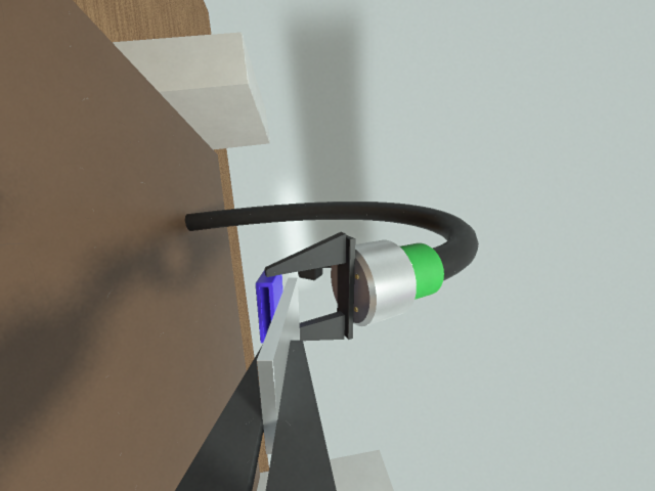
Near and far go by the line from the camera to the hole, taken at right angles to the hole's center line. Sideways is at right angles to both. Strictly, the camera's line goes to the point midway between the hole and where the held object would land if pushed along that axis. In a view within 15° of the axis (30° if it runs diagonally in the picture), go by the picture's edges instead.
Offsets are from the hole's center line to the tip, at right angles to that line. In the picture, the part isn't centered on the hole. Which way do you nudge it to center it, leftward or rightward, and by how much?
Leftward, 18 mm
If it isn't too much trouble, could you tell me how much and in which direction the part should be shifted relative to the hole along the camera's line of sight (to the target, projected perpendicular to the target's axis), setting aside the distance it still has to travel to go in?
30 mm away from the camera
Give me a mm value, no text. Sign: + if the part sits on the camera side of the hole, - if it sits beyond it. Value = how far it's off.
30
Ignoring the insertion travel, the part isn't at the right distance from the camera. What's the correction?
Move it farther from the camera.
